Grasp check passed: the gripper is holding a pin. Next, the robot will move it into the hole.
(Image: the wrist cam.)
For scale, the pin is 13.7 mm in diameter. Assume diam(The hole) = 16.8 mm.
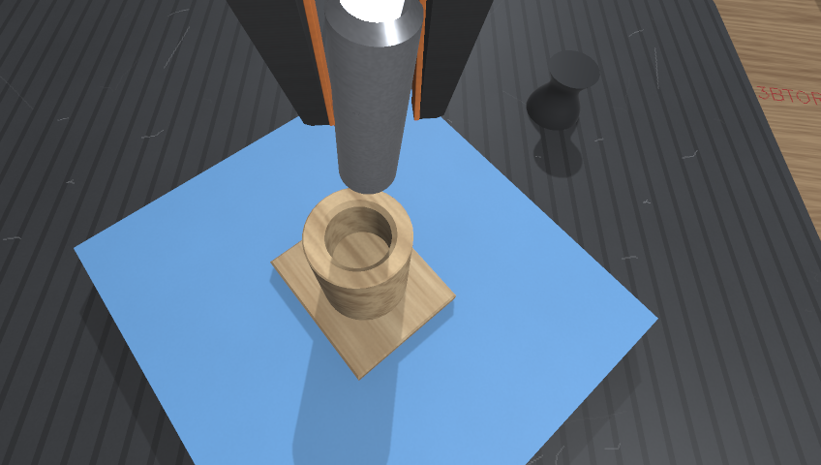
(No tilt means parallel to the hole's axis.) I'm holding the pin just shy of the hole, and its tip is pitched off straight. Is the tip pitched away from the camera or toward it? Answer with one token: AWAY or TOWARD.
AWAY
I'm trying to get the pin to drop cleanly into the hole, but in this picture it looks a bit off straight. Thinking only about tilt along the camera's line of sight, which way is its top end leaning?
Toward the camera
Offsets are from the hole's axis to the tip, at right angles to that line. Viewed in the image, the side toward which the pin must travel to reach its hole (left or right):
Left
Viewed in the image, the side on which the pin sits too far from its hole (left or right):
Right
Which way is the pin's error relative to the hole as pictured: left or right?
Right
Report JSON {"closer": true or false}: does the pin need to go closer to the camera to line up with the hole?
{"closer": true}
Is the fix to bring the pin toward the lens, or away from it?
Toward the lens, 12.3 mm.
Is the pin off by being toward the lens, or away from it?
Away from the lens, 12.3 mm.
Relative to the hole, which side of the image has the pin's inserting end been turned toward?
Left
